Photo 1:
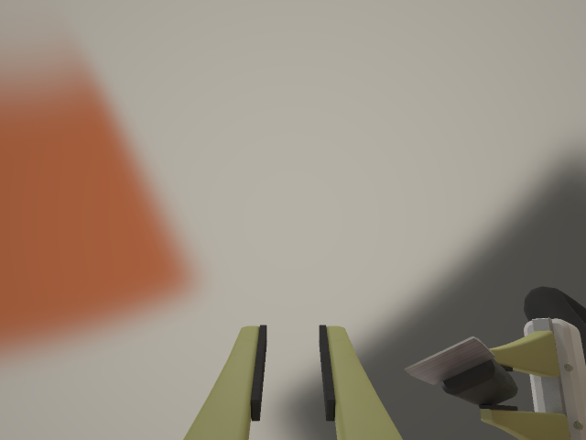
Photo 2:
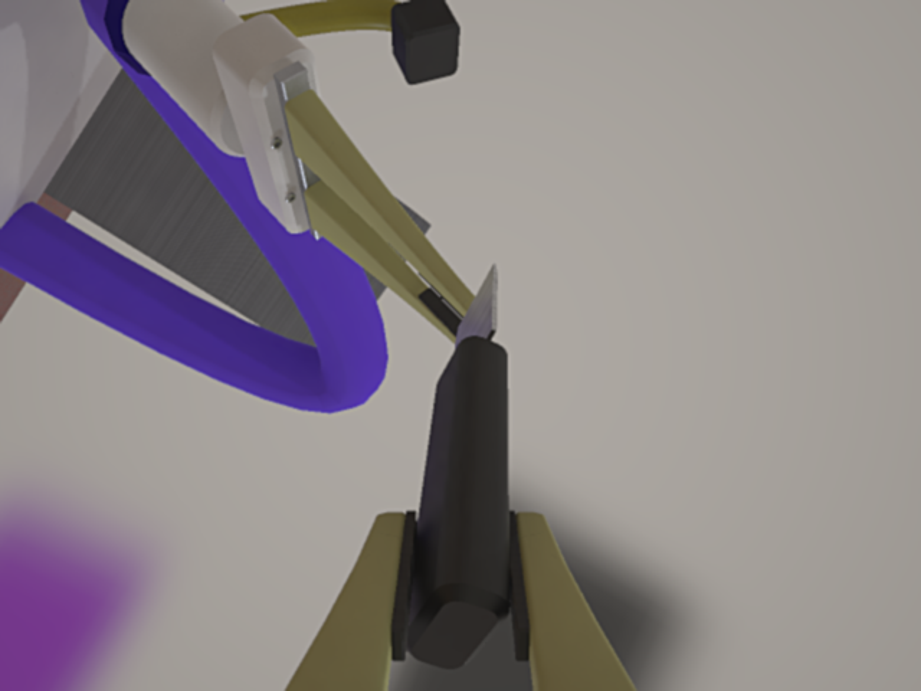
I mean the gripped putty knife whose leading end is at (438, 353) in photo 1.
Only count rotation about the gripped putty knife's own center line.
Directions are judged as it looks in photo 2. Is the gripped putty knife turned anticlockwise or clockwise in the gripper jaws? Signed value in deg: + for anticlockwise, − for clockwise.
-25
